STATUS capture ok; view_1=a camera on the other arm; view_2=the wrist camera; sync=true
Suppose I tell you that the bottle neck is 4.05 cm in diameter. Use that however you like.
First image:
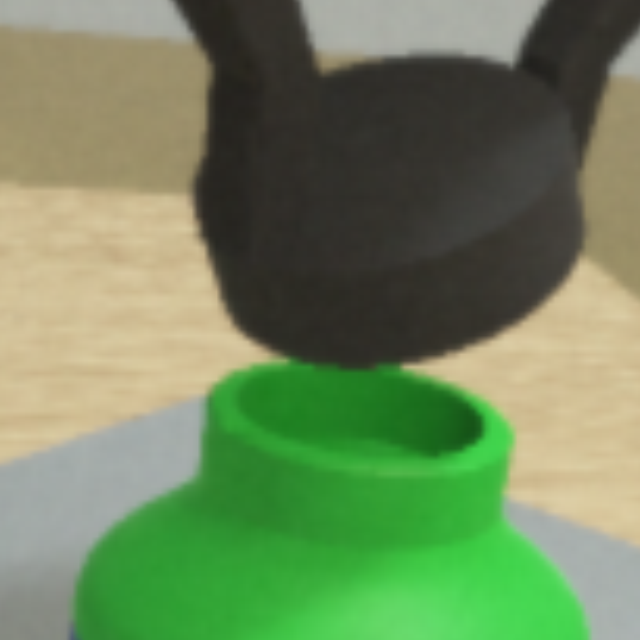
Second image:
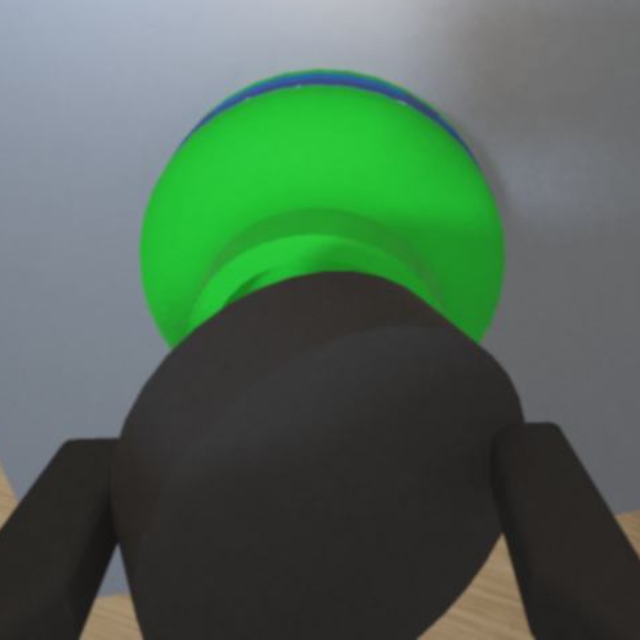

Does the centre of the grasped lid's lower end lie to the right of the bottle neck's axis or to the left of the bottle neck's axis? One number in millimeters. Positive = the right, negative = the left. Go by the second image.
-1.1
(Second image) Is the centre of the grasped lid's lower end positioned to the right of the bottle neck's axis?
no
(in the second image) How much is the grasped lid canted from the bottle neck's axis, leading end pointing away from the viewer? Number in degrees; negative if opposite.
4
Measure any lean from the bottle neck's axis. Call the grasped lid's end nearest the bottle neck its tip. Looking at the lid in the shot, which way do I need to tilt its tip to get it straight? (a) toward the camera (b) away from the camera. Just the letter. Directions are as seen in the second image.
a
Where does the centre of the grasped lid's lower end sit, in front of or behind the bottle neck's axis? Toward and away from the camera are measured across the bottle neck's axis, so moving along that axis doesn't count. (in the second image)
in front
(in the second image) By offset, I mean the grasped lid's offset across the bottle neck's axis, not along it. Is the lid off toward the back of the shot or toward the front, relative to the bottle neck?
Toward the front
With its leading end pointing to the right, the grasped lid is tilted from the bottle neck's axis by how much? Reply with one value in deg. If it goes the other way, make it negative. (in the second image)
-26
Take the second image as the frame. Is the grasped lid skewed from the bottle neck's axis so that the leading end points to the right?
no
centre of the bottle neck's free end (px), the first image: x=361, y=409
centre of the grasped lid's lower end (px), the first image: x=401, y=252
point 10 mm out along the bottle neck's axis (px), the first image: x=370, y=336
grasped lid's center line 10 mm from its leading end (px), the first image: x=386, y=185
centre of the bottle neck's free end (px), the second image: x=316, y=356
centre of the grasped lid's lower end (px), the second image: x=302, y=442
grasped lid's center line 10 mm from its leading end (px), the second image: x=337, y=496
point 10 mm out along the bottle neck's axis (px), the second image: x=314, y=397
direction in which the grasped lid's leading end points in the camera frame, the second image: [-0.44, -0.27, 0.86]
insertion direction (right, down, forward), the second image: [0.01, -0.33, 0.94]
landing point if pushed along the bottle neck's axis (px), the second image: x=310, y=342
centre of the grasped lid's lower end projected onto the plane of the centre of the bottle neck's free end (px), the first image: x=379, y=415
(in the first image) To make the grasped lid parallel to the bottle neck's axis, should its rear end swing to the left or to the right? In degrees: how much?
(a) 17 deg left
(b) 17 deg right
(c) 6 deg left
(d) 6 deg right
b
